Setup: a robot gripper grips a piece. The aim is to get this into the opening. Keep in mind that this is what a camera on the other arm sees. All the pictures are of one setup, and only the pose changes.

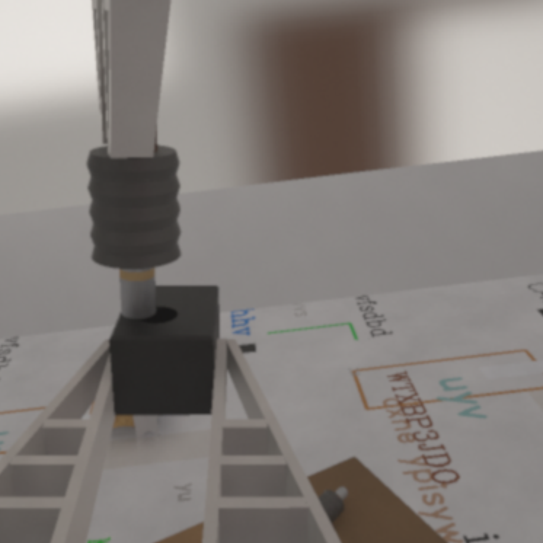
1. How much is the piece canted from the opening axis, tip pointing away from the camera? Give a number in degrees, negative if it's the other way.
-1.9

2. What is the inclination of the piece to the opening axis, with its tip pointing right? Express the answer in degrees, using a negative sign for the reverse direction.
-1.2
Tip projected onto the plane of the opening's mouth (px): [138, 313]
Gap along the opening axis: 0.3 mm

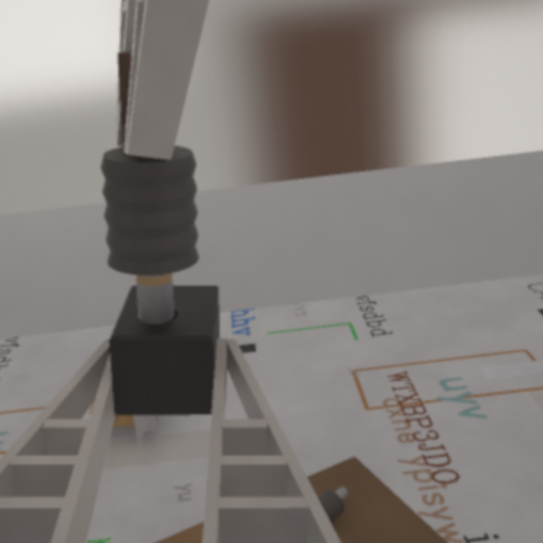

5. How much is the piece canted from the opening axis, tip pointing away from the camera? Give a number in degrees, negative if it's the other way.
0.0

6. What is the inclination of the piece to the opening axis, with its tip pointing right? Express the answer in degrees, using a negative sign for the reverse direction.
0.0
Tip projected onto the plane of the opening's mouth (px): [156, 320]
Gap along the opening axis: 0.7 mm

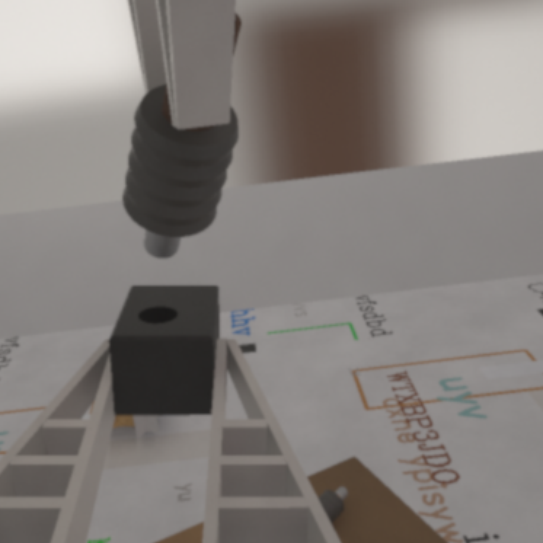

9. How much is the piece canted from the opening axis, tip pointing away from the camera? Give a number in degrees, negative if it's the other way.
29.3

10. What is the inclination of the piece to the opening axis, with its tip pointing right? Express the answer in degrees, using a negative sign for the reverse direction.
-9.7
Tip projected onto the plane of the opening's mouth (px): [163, 311]
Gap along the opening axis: 13.4 mm

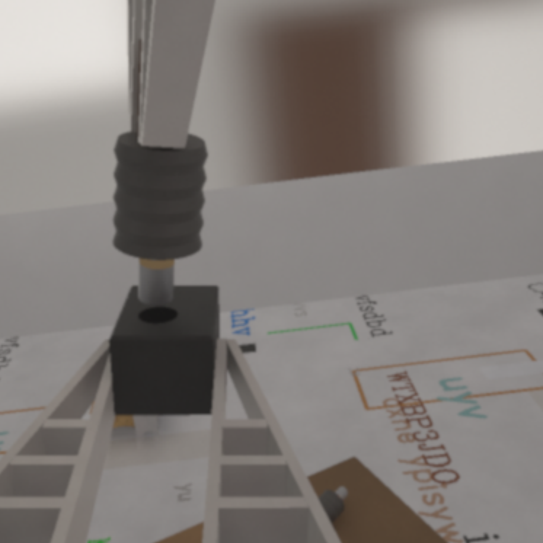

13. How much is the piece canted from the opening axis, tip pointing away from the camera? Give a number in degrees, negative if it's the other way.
3.4

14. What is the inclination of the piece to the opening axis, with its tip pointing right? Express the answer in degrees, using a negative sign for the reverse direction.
-4.4
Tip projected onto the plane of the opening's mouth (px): [156, 310]
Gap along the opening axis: 2.6 mm

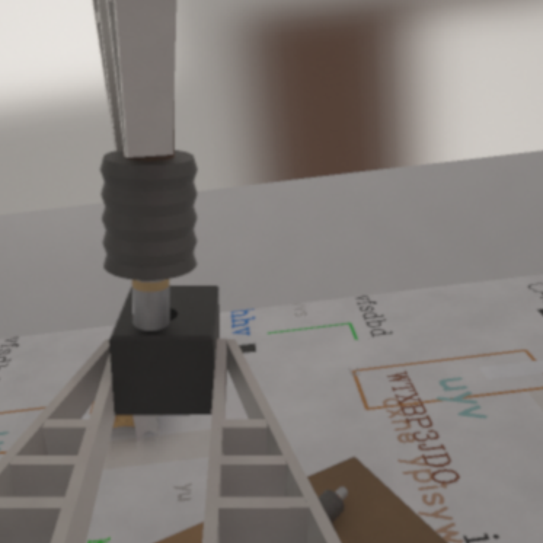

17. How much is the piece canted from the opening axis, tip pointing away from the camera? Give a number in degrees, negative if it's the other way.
-0.8

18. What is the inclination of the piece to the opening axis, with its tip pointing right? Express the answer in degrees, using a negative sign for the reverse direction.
-1.9
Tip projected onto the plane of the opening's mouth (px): [151, 325]
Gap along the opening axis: 0.5 mm

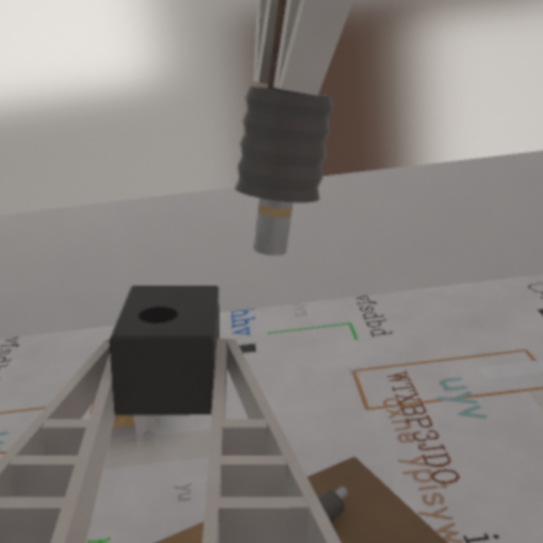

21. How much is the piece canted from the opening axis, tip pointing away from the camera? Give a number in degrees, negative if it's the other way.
-4.8

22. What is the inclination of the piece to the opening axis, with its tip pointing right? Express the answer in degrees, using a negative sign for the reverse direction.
-7.1
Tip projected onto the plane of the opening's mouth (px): [269, 297]
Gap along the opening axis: 9.9 mm

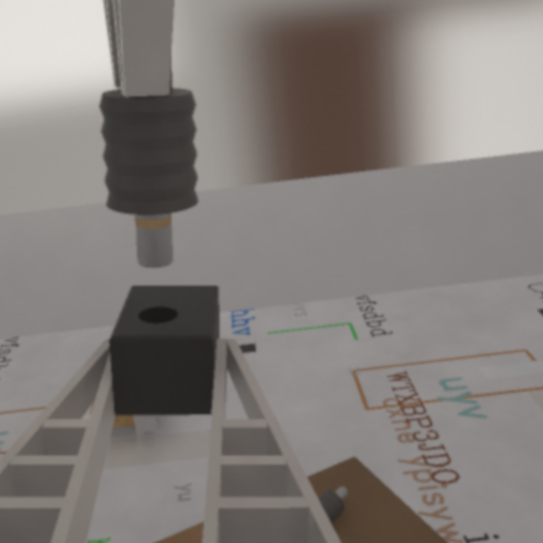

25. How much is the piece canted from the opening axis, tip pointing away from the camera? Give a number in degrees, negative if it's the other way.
0.0

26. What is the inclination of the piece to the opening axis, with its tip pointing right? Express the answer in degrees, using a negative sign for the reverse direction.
0.0
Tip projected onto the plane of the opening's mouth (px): [158, 314]
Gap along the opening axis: 10.7 mm

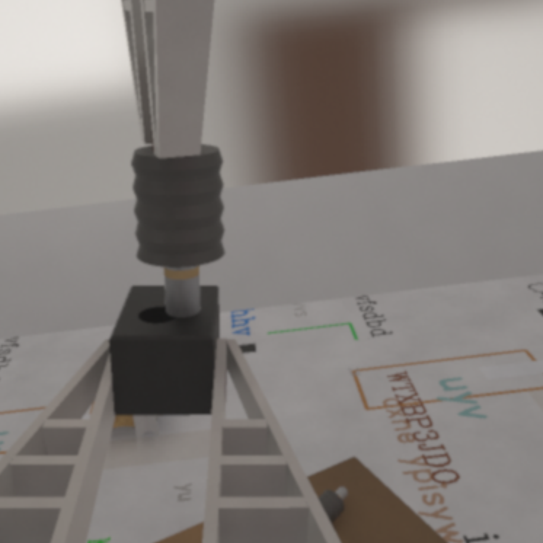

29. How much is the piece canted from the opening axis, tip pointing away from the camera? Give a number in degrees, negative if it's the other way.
-2.5

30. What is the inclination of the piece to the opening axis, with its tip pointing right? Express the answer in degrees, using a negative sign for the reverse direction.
0.2
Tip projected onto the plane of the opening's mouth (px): [183, 312]
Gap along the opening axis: 0.3 mm
